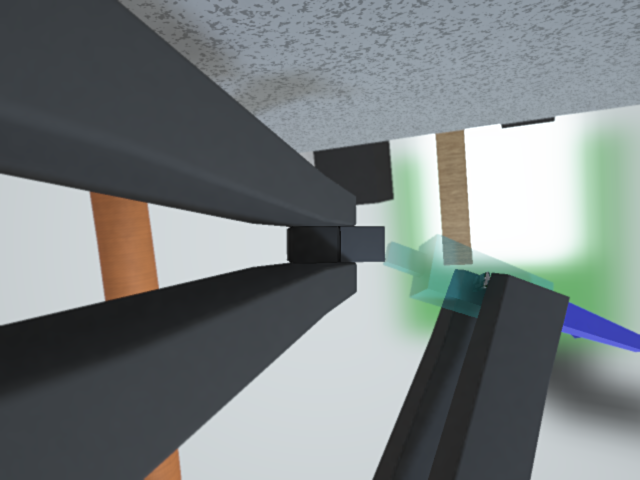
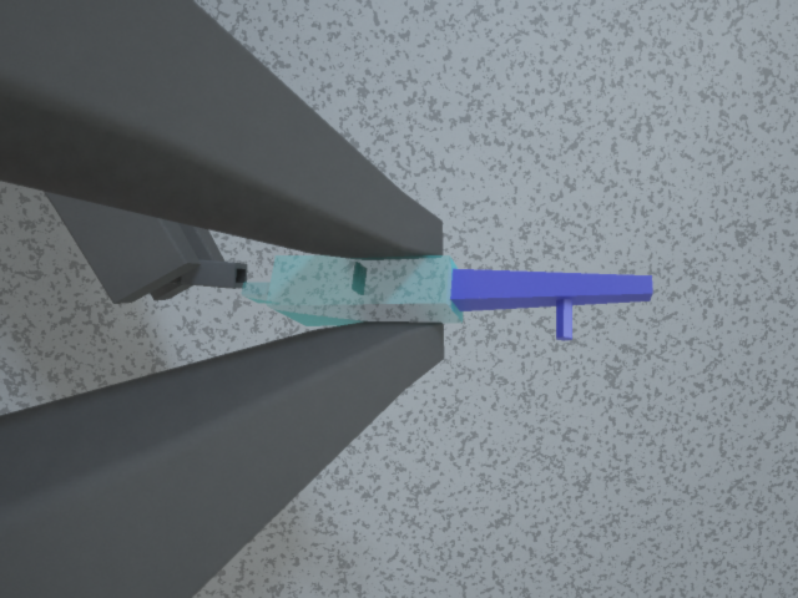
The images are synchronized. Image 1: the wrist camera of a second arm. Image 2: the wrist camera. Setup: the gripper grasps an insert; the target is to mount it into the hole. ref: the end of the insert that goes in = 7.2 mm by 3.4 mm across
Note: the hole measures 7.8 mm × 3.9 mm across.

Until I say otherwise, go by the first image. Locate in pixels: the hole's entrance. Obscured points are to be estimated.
[380, 243]
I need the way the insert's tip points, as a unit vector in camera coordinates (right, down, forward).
[-0.94, -0.34, -0.11]
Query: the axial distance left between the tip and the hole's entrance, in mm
3.7 mm
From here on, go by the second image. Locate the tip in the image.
[250, 293]
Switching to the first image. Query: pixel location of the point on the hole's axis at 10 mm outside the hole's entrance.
[411, 243]
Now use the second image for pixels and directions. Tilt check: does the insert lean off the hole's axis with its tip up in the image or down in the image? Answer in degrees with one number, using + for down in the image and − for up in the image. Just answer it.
5
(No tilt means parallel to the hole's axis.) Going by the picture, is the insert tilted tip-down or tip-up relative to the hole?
tip-down
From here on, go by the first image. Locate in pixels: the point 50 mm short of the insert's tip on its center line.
[526, 303]
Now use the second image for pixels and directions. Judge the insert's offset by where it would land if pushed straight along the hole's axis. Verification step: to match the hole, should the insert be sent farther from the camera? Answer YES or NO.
YES
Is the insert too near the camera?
Yes
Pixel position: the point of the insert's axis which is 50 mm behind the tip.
[433, 291]
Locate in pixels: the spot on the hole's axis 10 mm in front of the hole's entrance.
[277, 279]
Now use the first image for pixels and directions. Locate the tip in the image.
[387, 252]
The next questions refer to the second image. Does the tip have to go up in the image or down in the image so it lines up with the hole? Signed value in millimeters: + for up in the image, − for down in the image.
4.3
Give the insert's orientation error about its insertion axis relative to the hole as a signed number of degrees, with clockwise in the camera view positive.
19°
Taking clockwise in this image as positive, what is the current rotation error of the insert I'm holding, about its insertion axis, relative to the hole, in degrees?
+19°
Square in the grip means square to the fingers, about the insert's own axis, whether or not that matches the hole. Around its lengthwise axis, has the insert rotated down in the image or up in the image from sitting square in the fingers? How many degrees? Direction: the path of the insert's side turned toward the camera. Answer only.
Up, 19°
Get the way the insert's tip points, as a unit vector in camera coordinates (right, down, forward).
[-0.94, 0.01, 0.35]
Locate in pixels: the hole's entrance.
[240, 275]
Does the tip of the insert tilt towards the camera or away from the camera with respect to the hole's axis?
Away
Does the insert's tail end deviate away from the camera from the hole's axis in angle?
No
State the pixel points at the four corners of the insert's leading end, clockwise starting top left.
[243, 282], [259, 291], [257, 303], [240, 294]
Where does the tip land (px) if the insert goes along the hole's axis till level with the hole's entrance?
[236, 291]
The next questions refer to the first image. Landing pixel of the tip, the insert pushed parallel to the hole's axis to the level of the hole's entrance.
[375, 253]
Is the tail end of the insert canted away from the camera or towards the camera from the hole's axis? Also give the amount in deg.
Towards, 6°
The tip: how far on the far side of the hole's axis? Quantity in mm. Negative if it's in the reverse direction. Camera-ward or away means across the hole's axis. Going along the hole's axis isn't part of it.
4.3
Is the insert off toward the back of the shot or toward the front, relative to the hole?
Toward the back
